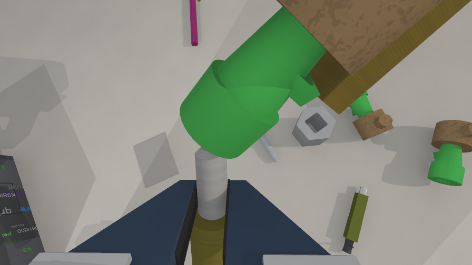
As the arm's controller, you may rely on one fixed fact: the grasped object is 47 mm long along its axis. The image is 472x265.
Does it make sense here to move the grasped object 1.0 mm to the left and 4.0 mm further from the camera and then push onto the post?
No. Swing the grasped object's back end 36° to the left and 25° further from the camera, pivoting on its leading end. Then make that move, and slide it straight on.
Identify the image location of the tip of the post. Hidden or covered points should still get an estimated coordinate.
(210, 147)
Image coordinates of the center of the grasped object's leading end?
(213, 126)
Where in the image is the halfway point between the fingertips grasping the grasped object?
(261, 49)
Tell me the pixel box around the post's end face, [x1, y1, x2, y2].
[200, 143, 220, 151]
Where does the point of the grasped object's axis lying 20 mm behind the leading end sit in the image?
(269, 67)
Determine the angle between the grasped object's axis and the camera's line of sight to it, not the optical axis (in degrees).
58°
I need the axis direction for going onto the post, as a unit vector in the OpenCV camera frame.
[0.00, 0.95, 0.31]
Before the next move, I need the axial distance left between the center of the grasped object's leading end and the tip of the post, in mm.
7.1 mm
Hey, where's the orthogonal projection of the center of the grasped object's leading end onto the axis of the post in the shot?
(209, 122)
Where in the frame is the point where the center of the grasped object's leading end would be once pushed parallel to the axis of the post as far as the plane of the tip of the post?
(214, 152)
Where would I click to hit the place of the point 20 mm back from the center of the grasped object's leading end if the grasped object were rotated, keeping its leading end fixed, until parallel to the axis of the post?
(211, 41)
